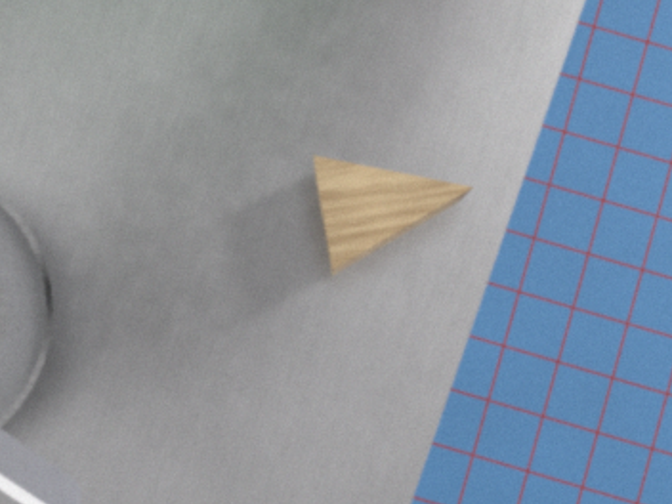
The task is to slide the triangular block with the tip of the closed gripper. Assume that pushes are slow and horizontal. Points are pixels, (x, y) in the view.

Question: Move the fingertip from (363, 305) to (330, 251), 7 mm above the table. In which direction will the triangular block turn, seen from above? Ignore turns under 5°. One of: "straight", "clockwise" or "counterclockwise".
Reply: clockwise
